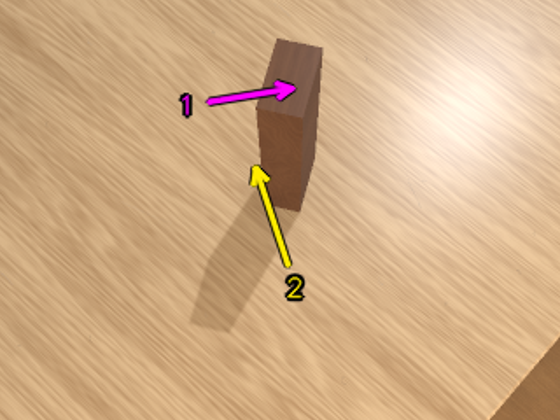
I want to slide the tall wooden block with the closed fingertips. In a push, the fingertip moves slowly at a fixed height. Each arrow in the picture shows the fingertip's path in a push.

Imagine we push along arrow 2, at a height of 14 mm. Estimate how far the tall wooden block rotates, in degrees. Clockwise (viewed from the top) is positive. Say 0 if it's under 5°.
37
